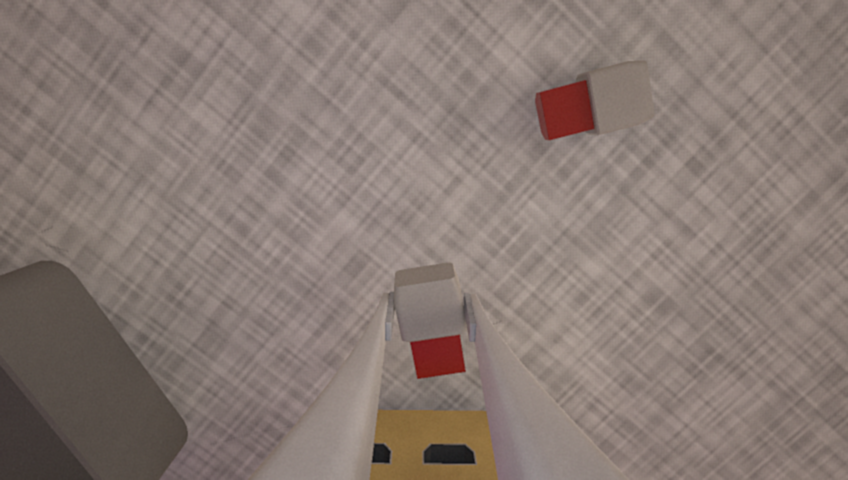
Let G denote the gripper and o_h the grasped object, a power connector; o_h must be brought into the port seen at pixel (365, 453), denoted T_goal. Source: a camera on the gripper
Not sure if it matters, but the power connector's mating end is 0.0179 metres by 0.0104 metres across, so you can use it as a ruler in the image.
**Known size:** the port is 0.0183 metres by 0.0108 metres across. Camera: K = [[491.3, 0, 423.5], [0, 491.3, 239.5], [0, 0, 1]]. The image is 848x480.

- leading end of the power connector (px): [440, 367]
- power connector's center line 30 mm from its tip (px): [428, 296]
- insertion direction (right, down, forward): [-0.02, 0.97, 0.23]
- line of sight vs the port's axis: 53 deg
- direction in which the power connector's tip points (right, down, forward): [0.16, 0.92, 0.35]
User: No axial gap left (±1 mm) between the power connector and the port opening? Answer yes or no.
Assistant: no
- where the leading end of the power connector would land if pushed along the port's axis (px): [439, 435]
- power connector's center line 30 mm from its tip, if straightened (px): [442, 291]
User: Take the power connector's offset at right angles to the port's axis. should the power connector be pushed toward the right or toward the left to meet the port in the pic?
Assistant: toward the left
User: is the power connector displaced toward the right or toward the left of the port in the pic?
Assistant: toward the right
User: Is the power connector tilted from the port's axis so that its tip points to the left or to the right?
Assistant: right
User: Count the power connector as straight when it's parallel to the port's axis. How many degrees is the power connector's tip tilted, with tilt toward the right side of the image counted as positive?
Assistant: 10°
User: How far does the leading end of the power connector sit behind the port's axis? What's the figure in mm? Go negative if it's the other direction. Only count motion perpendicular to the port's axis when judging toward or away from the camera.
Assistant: 9.8
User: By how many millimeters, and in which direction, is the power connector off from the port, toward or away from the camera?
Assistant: 9.8 mm away from the camera
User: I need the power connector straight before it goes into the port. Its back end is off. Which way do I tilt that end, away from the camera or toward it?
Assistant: Away from the camera.
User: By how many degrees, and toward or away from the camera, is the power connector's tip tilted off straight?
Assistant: 7 degrees, away from the camera.
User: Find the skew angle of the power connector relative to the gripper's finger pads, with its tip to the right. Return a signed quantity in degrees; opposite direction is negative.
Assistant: 10
